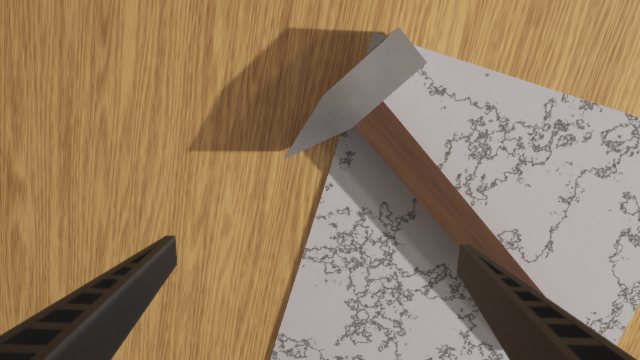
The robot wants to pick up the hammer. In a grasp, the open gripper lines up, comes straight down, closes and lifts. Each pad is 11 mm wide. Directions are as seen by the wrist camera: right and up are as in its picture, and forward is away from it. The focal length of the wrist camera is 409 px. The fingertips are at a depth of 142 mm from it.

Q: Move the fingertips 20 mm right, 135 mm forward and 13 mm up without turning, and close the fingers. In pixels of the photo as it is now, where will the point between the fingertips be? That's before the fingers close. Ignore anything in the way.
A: (348, 199)

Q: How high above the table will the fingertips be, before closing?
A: 15 mm

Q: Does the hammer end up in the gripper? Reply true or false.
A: false
